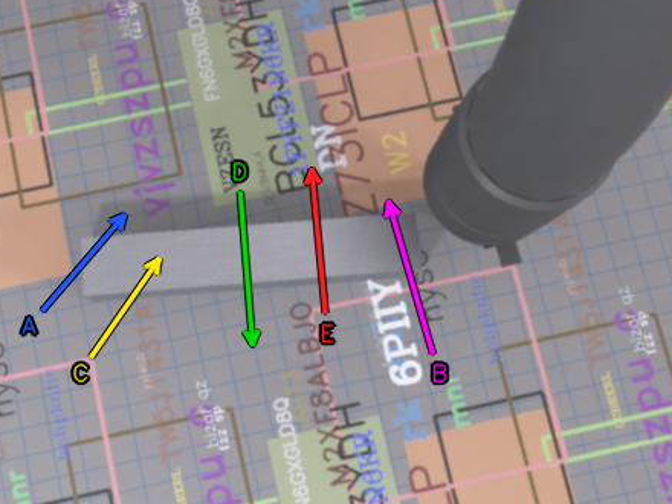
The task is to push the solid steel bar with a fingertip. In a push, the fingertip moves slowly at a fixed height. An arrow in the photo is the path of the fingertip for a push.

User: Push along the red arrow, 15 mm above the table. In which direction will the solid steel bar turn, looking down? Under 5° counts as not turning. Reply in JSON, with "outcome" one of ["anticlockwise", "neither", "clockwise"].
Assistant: {"outcome": "anticlockwise"}
